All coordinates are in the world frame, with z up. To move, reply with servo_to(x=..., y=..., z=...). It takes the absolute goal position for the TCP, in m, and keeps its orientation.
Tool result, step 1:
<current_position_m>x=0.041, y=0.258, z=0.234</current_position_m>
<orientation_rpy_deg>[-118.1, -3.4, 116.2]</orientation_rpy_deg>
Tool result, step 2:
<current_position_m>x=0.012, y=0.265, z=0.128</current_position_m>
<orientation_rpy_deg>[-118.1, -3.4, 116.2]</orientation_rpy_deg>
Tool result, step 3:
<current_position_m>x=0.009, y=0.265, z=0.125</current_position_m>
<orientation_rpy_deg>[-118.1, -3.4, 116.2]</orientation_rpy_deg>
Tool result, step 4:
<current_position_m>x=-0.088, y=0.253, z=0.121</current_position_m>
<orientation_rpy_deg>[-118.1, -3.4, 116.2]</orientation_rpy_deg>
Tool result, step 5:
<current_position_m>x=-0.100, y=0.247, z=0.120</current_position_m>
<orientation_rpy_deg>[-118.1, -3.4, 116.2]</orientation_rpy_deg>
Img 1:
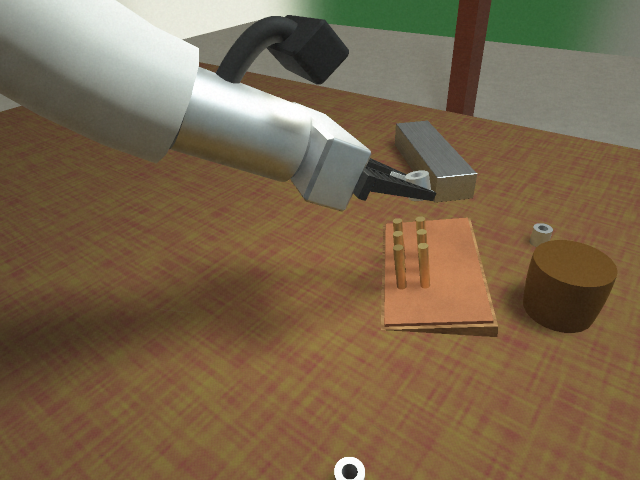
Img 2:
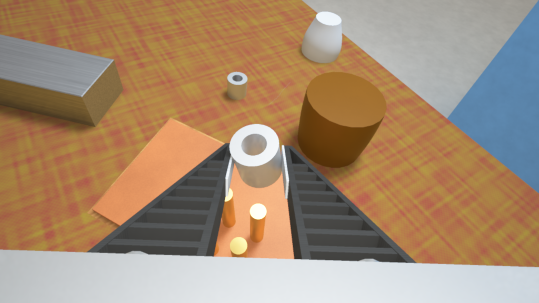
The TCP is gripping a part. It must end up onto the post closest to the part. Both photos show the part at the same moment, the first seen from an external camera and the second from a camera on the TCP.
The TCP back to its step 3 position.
servo_to(x=0.009, y=0.265, z=0.125)
